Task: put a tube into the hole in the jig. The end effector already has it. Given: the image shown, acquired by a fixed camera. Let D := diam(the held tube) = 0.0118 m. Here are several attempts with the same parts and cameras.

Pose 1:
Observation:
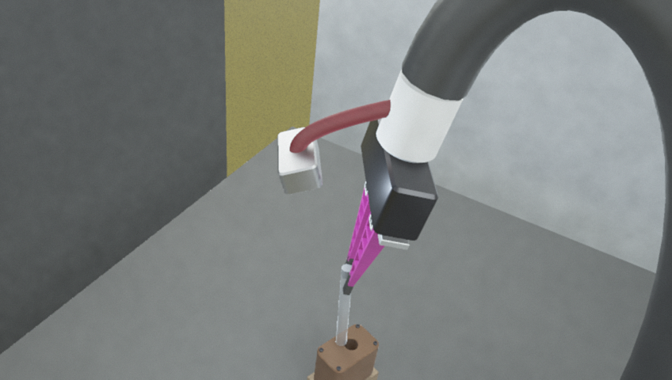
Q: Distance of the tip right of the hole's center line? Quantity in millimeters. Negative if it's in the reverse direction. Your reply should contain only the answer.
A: -11.3
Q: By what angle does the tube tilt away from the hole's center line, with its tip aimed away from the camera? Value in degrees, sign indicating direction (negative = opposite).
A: -4
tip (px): (341, 342)
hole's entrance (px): (351, 344)
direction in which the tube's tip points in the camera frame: [-0.05, 0.83, 0.55]

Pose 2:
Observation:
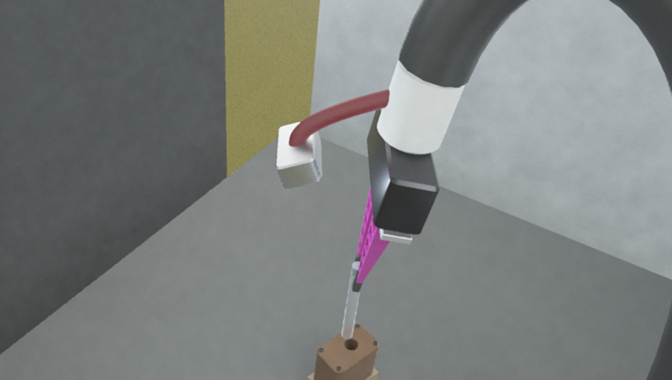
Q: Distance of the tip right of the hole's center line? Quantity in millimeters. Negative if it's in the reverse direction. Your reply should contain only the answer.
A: -6.4
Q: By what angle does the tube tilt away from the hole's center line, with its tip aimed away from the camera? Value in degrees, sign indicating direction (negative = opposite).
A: 0
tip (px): (346, 335)
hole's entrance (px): (351, 344)
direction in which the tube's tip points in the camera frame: [-0.09, 0.78, 0.62]

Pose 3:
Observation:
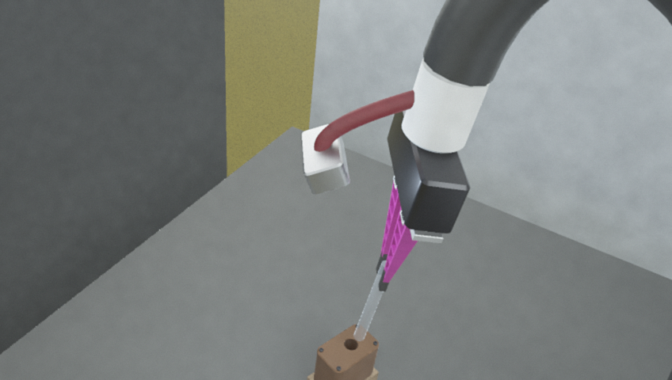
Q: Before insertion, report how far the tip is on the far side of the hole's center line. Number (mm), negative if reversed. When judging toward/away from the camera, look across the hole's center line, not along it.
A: -1.5
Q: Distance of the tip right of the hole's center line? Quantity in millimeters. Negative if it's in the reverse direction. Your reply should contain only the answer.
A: 6.6
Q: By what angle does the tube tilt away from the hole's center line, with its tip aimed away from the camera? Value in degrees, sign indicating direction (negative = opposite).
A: -5
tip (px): (358, 337)
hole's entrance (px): (351, 344)
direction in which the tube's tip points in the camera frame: [-0.24, 0.80, 0.55]

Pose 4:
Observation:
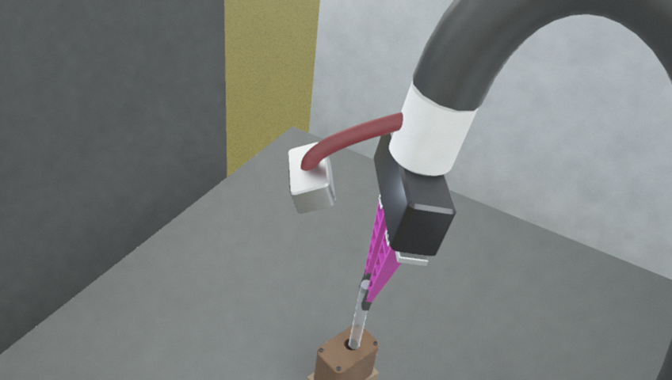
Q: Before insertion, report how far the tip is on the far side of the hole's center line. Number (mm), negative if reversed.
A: -1.1
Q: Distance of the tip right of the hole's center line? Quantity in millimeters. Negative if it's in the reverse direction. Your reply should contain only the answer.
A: 3.2
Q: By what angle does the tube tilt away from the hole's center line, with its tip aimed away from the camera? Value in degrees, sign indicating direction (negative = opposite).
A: 5
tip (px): (354, 345)
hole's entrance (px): (351, 344)
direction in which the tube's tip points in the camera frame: [-0.10, 0.72, 0.68]

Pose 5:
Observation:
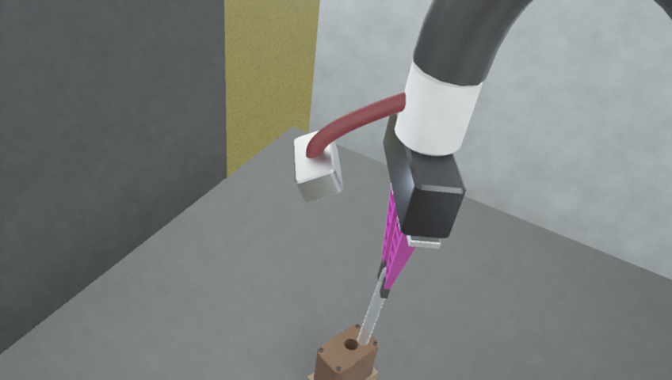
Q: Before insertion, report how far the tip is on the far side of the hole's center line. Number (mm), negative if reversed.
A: -8.8
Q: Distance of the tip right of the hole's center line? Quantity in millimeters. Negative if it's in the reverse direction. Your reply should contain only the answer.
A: 11.5
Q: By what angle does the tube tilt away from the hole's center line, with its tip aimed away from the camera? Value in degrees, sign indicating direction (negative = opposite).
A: -2
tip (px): (362, 341)
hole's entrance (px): (351, 344)
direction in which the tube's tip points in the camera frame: [-0.20, 0.77, 0.60]

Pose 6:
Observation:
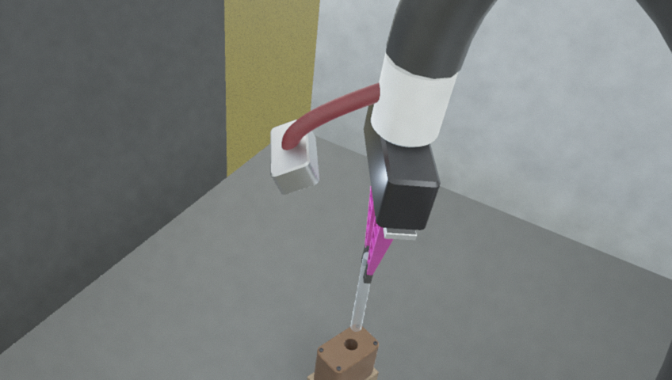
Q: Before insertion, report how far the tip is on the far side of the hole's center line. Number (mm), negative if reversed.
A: 0.9
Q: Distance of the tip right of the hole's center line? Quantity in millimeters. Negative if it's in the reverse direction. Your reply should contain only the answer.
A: 1.6
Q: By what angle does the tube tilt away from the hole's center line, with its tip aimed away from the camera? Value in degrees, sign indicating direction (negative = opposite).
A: 0
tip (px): (355, 327)
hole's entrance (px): (351, 344)
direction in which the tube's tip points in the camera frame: [-0.10, 0.78, 0.62]
